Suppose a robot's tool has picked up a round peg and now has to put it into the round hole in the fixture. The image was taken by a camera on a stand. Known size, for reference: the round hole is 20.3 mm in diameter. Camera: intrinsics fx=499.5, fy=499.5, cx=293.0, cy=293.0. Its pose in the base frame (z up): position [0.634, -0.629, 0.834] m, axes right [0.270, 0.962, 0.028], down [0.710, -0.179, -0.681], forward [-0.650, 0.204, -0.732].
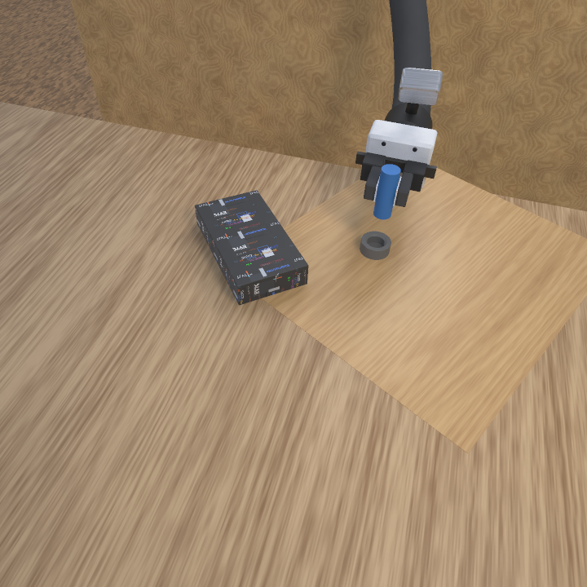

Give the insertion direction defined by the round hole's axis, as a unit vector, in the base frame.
[0.00, 0.00, -1.00]

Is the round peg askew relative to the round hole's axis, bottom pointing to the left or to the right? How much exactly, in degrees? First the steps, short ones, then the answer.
Bottom at [382, 214]
50 mm back along its center line: [390, 174]
If it were straight, that would be at [390, 174]
The difference has a component of 0.0 px to the left
At about 1.0 px/mm, that's 0.0 / 1.0 = 0.0 mm
Its upper end leans asin(0.0 / 50) = 0° that way
=> 0°

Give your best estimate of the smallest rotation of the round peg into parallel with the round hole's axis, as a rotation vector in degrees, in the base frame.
[0, 0, 0]

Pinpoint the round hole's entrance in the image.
[376, 240]

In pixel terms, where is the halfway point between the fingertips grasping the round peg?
[385, 196]

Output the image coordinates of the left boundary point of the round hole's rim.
[367, 239]

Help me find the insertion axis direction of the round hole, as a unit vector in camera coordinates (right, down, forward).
[-0.03, 0.68, 0.73]

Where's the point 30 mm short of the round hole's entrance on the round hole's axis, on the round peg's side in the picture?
[380, 219]

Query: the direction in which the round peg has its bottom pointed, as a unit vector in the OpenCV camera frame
[-0.03, 0.68, 0.73]

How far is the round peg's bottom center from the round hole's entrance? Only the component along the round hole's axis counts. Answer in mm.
39.2 mm

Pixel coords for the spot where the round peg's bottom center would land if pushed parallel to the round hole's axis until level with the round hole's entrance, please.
[376, 241]
